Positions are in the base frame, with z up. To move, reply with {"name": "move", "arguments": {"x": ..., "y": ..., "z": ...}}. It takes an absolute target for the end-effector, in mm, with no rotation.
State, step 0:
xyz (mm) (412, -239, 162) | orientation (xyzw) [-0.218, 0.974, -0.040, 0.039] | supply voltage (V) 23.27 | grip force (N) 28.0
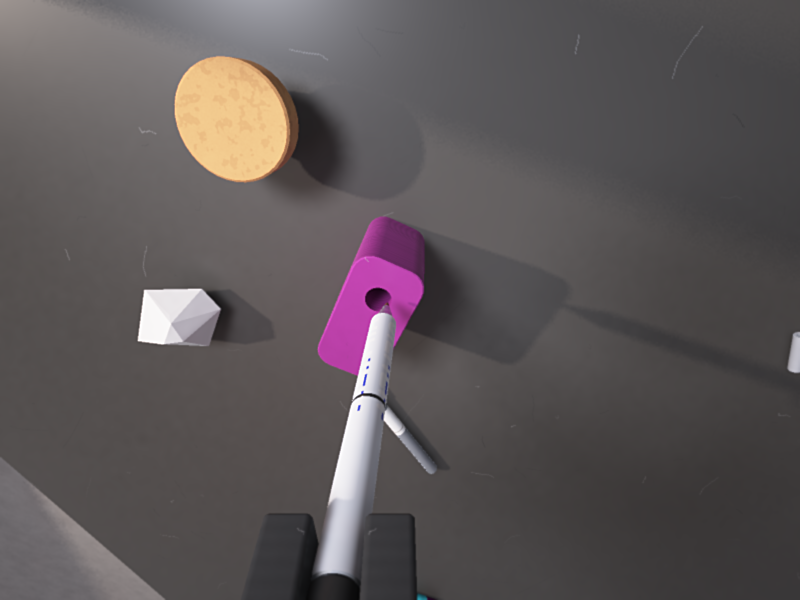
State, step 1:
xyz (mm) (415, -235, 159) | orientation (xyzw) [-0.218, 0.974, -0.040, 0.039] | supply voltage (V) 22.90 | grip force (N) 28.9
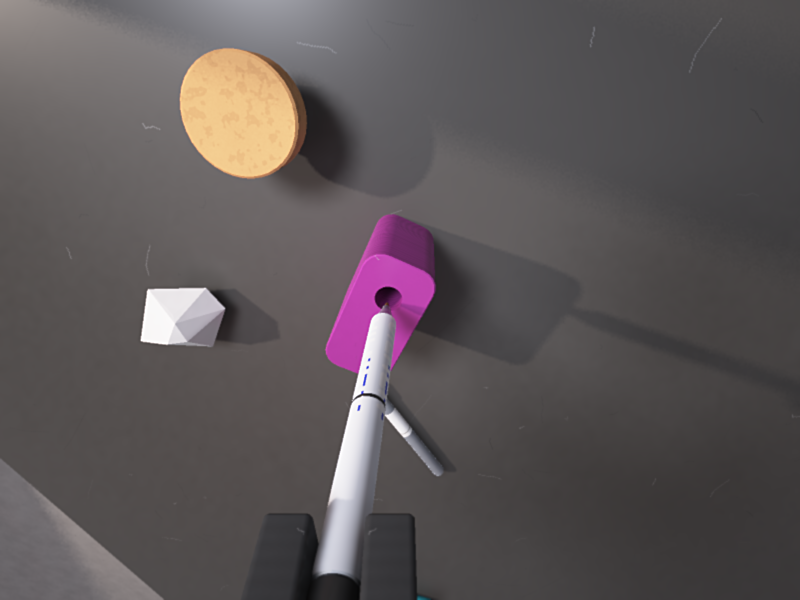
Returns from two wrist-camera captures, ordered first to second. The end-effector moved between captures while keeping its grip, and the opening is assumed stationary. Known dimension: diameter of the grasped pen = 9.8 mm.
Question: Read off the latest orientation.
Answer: [-0.218, 0.974, -0.040, 0.039]
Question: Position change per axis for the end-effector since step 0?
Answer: (3, 4, -3)
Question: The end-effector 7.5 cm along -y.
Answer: {"name": "move", "arguments": {"x": 415, "y": -310, "z": 159}}
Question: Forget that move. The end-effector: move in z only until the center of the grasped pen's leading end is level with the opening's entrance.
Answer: {"name": "move", "arguments": {"x": 415, "y": -235, "z": 156}}
